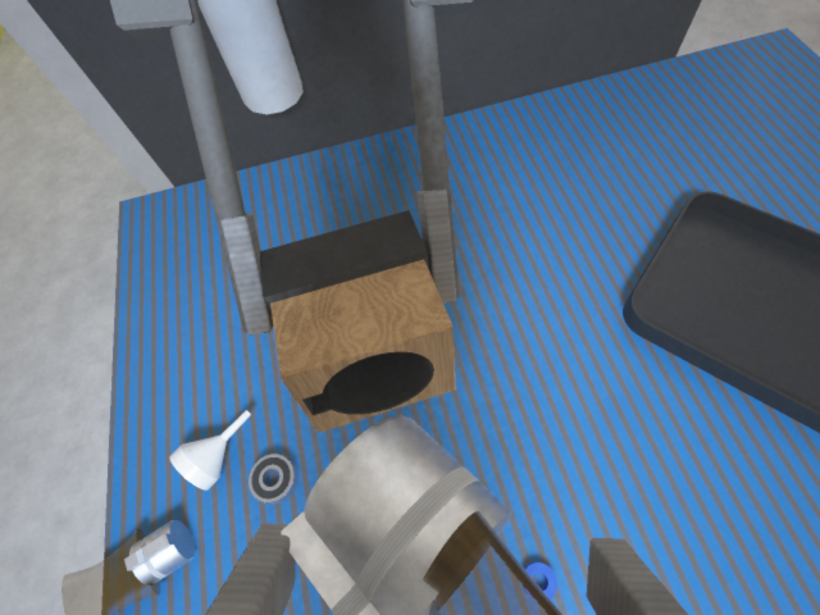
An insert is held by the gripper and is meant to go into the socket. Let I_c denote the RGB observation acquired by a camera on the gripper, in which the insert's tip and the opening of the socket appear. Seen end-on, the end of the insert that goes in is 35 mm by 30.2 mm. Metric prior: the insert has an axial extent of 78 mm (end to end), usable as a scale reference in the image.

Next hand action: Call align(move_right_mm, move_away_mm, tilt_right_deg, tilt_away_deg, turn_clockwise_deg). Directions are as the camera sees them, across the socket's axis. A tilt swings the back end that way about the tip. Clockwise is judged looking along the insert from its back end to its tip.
align(9.5, 22.3, -28, 1, -8)
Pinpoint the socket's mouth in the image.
(379, 385)
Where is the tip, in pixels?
(360, 469)
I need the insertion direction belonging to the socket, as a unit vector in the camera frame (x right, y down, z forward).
[-0.28, -0.75, 0.59]
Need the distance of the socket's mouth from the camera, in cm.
13.6 cm
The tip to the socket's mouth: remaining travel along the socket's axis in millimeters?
30.1 mm
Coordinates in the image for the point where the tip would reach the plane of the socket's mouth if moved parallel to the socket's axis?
(334, 353)
